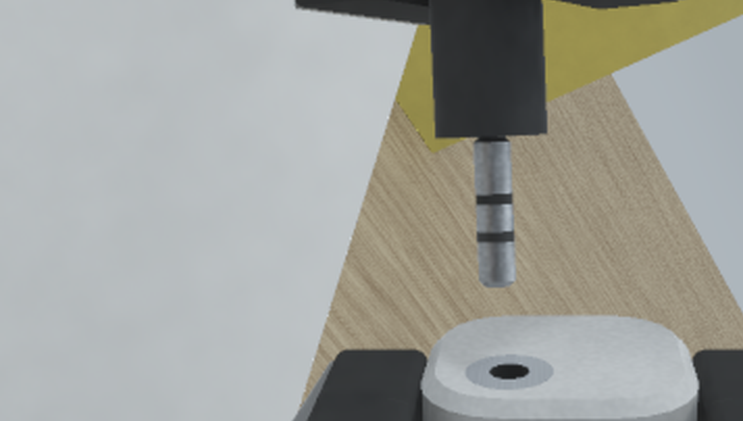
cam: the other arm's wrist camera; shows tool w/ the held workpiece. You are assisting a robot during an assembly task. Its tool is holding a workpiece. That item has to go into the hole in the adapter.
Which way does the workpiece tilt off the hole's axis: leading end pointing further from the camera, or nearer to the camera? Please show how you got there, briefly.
If it were straight, the workpiece would be seen about 72° from end-on
It's seen about 83° from end-on
Its back end leans 83 - 72 = 11° further from the camera, so its leading end points nearer to the camera
So: Nearer
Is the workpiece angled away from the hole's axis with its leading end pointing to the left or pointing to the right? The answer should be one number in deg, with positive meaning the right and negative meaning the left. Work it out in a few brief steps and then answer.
Leading end at [497, 285]
20 mm back along its center line: [488, 71]
If it were straight, that would be at [494, 73]
The difference has a component of 6.1 px to the left
At about 10.99 px/mm, that's 6.1 / 10.99 = 0.6 mm
Its back end leans asin(0.6 / 20) = 2° that way, so its leading end points to the right
So: 2
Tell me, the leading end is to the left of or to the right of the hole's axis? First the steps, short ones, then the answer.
Leading end at [497, 285], hole at [509, 371]
Gap along the axis ≈ 9.4 mm
Pushed straight in, it lands at [499, 379]
Its miss has a component of 10.4 px to the left
Scale that way ≈ 10.34 px/mm
Offset = 10.4 / 10.34 = 1.0 mm
So: Left
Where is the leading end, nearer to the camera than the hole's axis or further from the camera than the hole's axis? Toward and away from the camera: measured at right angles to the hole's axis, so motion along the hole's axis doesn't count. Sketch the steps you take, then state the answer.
Leading end at [497, 285], hole at [509, 371]
Gap along the axis ≈ 9.4 mm
Pushed straight in, it lands at [499, 379]
Its miss has a component of 7.0 px nearer to the camera
Scale that way ≈ 4.07 px/mm
Offset = 7.0 / 4.07 = 1.7 mm
So: Nearer
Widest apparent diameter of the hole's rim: 40 px
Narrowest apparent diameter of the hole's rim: 16 px
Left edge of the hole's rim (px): [489, 372]
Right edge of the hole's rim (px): [529, 371]
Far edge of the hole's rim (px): [509, 364]
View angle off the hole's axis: 67°
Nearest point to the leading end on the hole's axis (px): [508, 280]
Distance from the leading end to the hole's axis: 2.0 mm
